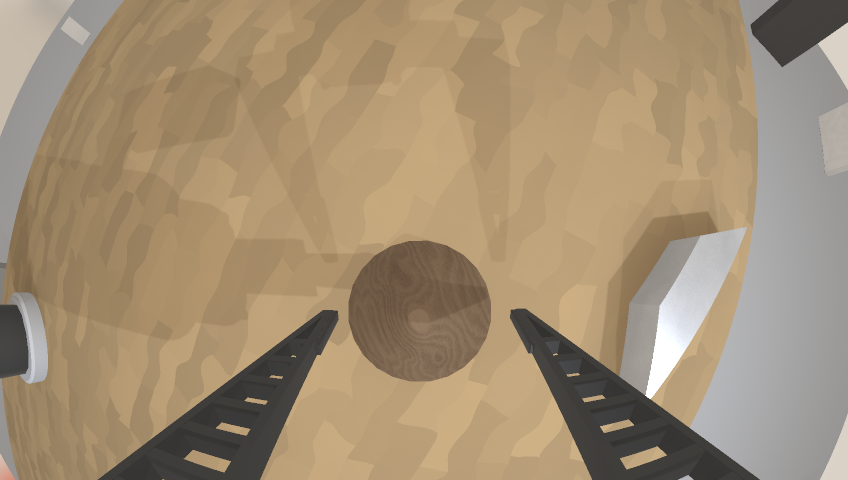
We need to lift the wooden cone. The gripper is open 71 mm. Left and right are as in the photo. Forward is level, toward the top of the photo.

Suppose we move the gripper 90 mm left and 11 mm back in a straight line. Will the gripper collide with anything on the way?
Yes
